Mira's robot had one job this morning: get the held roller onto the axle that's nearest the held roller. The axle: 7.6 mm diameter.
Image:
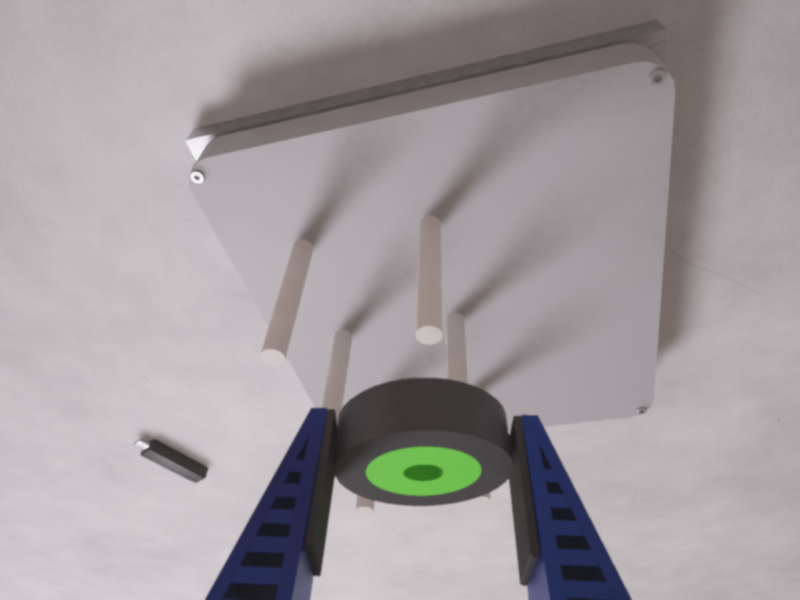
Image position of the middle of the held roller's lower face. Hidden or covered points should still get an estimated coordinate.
(421, 421)
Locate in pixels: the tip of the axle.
(428, 335)
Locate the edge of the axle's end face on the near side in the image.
(429, 325)
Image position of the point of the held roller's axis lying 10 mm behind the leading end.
(423, 458)
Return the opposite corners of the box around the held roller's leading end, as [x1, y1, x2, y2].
[338, 375, 505, 457]
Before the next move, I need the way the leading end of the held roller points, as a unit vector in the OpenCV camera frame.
[-0.01, -0.76, 0.65]
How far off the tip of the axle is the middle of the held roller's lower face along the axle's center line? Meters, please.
0.0282 m
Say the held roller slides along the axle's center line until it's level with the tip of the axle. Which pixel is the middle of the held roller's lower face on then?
(423, 339)
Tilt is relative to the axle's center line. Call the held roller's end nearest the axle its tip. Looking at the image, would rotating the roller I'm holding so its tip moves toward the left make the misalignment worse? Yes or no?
Yes
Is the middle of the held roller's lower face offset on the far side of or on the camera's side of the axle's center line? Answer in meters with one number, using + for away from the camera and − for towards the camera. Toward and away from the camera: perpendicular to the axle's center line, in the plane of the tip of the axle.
0.0016
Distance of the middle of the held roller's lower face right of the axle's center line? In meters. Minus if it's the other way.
-0.0016
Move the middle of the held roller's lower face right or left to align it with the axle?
Right
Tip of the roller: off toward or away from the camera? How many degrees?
Toward, 7°
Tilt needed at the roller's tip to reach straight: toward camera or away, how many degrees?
Away, 7°
